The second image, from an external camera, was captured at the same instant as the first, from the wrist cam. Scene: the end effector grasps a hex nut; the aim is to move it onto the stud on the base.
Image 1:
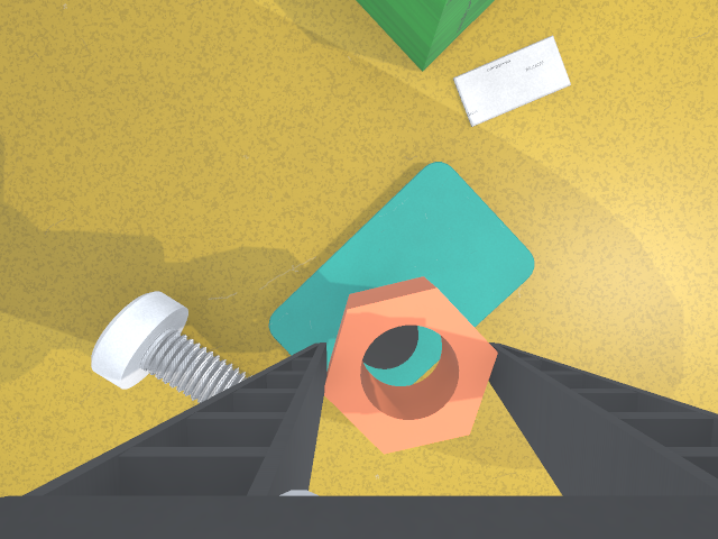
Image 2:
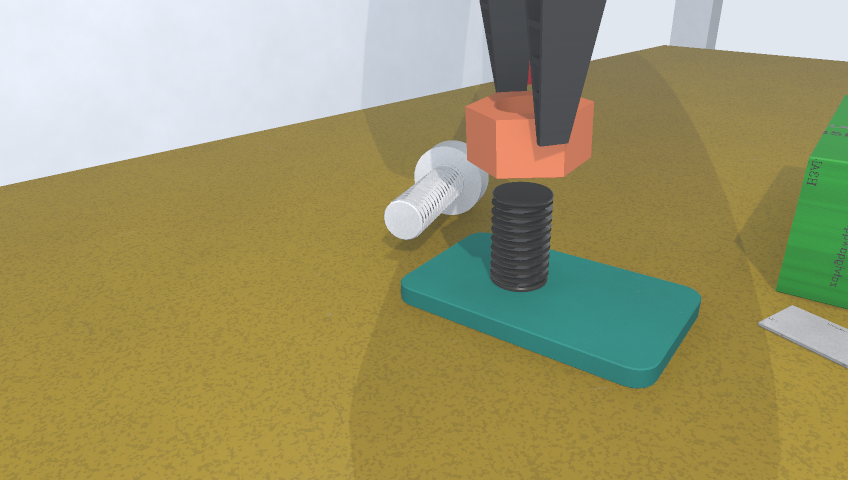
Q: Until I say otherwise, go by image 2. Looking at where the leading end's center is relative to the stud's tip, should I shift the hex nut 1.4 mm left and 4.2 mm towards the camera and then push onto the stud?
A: Not yet. That move goes the wrong way. Tilt the hex nut's back end 2.4° right, pivoting on its leading end. Shift the hex nut 1.4 mm left and 4.2 mm away from the camera. Then slide it straight on.
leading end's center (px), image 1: (401, 347)
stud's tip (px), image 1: (384, 335)
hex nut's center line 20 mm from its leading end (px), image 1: (409, 372)
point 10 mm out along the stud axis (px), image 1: (385, 343)
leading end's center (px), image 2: (528, 159)
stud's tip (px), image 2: (522, 191)
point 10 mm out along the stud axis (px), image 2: (524, 166)
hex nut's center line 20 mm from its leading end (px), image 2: (528, 105)
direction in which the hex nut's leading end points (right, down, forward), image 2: [0.07, 0.89, 0.44]
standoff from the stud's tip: 13.9 mm
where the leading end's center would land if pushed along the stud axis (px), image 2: (526, 195)
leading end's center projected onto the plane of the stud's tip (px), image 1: (397, 336)
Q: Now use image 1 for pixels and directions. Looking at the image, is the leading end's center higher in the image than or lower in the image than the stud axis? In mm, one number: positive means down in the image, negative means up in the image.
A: 0.0
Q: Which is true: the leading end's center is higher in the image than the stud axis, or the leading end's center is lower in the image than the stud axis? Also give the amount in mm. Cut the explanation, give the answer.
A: 0.0 mm
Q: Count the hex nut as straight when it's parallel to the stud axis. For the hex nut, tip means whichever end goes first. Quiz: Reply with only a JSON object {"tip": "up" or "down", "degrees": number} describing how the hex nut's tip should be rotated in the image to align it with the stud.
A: {"tip": "down", "degrees": 2.8}
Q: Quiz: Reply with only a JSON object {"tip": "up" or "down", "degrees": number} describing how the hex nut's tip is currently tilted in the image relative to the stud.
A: {"tip": "up", "degrees": 2.8}
